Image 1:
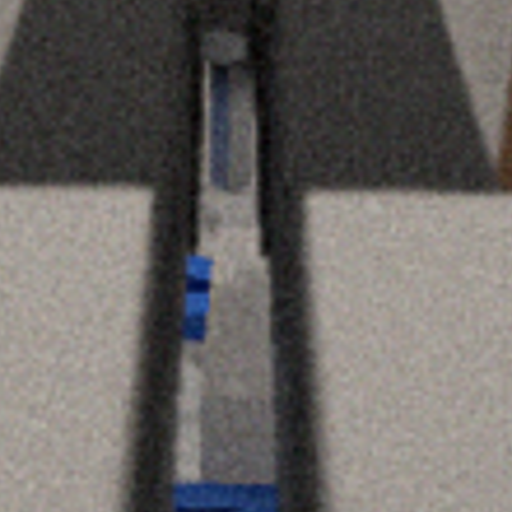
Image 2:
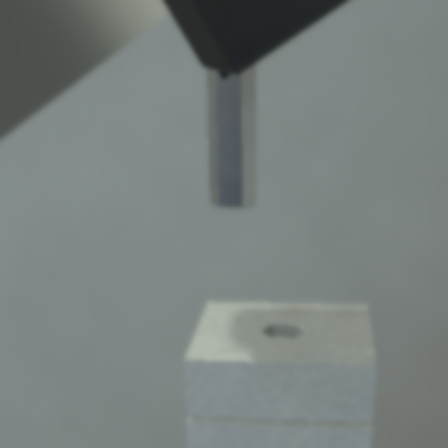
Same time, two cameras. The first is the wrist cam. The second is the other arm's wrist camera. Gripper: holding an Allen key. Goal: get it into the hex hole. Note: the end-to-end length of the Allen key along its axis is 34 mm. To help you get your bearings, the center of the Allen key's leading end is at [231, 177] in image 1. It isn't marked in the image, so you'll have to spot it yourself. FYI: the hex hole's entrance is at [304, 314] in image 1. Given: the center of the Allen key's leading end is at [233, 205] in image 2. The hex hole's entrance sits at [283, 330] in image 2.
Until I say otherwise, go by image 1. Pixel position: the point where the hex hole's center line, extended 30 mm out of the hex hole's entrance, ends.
[316, 117]
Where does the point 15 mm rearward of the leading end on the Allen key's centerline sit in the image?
[232, 72]
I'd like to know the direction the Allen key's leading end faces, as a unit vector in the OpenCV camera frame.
[0.02, 0.67, 0.74]
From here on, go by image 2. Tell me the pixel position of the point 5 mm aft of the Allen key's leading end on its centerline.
[232, 149]
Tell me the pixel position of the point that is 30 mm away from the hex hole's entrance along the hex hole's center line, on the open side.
[287, 21]
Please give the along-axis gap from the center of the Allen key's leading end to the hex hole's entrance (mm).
15
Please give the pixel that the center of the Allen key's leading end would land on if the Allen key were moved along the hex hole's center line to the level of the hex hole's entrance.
[235, 354]
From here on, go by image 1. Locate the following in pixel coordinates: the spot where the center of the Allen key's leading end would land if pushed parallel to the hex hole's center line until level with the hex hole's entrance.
[229, 268]
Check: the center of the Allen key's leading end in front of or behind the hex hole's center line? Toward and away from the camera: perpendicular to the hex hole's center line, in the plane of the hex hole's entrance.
Behind
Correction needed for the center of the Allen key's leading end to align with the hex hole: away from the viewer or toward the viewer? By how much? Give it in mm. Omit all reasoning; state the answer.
5 mm toward
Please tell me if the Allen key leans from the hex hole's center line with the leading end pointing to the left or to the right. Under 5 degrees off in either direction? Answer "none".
none
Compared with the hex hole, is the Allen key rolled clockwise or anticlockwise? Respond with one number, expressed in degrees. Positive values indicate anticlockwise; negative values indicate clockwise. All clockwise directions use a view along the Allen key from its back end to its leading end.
-1
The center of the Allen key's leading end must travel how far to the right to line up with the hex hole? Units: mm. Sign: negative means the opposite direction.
7
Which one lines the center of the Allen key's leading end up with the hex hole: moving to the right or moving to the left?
Right
